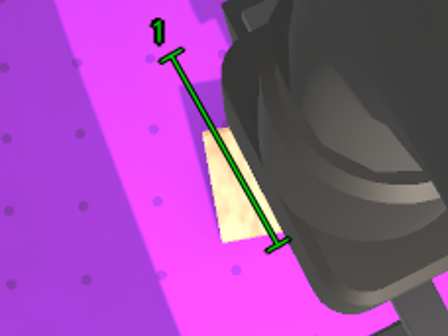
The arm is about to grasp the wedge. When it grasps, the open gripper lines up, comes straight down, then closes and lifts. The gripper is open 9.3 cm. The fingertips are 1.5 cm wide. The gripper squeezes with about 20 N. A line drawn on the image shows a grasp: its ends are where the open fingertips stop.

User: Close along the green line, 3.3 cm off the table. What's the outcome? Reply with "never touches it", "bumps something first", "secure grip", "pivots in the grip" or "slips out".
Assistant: never touches it
